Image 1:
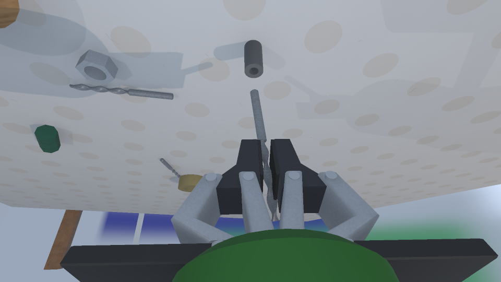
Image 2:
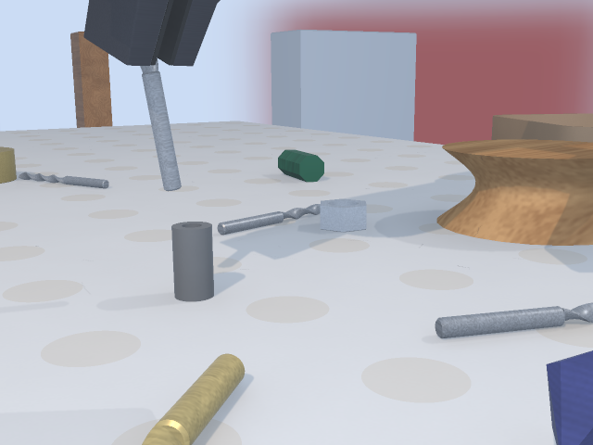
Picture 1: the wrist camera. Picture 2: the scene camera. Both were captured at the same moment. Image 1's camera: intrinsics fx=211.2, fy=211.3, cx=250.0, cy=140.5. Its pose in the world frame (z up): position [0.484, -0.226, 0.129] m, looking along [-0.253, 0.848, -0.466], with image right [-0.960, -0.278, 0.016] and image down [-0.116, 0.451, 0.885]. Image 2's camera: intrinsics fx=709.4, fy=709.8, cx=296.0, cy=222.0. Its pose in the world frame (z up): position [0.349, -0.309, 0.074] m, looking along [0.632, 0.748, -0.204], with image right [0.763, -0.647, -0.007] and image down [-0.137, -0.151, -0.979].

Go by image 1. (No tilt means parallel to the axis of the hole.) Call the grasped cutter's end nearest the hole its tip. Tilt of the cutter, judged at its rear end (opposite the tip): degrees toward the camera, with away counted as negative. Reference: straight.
-5°

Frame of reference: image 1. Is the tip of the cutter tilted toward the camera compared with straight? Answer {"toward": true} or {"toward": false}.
{"toward": true}

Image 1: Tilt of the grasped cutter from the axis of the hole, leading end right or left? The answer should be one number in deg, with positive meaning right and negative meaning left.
-6

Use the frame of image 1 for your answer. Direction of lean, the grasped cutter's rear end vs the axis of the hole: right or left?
right

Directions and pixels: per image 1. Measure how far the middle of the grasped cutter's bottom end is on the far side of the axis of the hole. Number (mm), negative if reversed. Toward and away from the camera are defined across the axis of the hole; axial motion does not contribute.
6.7

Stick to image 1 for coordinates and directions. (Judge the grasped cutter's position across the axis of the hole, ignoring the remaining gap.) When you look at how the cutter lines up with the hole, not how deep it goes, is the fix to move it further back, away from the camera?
No
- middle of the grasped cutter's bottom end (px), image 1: (254, 91)
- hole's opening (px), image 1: (253, 71)
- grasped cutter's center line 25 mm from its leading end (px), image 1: (260, 127)
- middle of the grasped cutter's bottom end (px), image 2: (173, 189)
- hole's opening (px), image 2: (191, 225)
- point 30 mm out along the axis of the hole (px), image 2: (187, 120)
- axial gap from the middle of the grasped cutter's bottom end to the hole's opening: 10.0 mm
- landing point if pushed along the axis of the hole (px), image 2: (174, 223)
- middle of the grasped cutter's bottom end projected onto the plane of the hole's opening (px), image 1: (253, 79)

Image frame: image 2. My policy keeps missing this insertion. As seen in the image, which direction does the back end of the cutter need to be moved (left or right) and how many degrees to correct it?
Right, 8 degrees

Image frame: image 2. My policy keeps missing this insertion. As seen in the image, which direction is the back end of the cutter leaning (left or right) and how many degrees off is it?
Left, 8 degrees

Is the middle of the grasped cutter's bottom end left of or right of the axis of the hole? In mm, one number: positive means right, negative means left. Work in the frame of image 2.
-4.9

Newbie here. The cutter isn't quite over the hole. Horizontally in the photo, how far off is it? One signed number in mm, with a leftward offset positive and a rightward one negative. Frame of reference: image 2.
+4.9 mm
